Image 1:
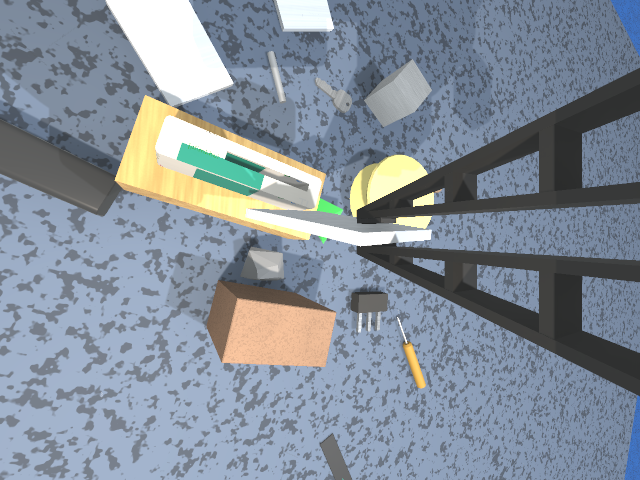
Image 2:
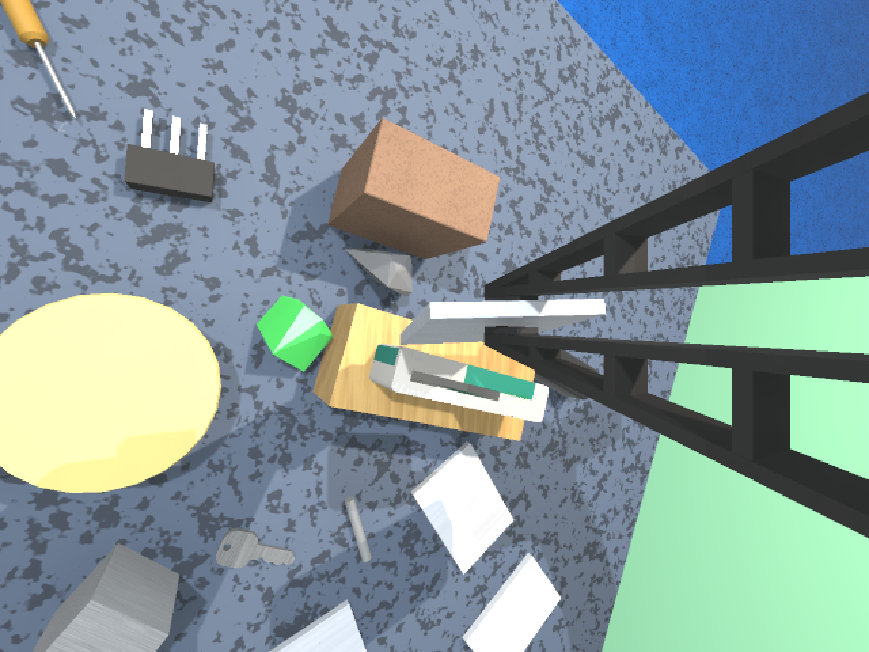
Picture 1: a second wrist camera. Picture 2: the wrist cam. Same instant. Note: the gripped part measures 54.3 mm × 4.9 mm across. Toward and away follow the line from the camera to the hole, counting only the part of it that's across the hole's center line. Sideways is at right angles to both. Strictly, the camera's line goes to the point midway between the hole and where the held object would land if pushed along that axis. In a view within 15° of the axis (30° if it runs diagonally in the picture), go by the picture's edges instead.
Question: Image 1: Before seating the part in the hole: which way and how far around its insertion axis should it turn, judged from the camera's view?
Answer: clockwise 16.1°
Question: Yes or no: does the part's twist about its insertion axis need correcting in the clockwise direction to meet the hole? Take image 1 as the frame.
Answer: Yes
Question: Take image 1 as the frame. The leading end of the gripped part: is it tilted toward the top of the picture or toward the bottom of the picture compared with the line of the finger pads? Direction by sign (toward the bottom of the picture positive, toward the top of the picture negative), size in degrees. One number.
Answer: -9.5
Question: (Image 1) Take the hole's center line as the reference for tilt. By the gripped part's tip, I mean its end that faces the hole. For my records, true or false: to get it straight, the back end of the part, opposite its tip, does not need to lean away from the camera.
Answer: True
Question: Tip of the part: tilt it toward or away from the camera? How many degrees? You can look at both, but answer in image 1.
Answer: Away, 12.2°
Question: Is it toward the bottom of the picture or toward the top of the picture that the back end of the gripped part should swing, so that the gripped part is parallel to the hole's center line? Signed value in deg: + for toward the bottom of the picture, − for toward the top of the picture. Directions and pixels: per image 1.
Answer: -15.0
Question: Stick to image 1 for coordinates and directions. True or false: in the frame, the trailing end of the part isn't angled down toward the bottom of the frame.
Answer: False
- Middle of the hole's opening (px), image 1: (269, 172)
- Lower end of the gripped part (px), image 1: (285, 213)
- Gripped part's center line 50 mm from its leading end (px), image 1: (349, 226)
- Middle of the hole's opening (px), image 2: (458, 386)
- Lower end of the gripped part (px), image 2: (455, 337)
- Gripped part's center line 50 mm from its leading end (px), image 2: (490, 322)
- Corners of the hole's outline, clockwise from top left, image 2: (412, 370), (500, 391), (498, 401), (409, 381)
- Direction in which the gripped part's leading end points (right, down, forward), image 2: [-0.18, 0.17, 0.97]
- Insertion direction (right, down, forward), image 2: [-0.46, 0.00, 0.89]
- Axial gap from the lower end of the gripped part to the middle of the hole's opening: 9.1 mm
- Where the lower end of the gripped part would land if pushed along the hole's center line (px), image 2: (446, 336)
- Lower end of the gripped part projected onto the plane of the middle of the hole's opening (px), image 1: (280, 214)
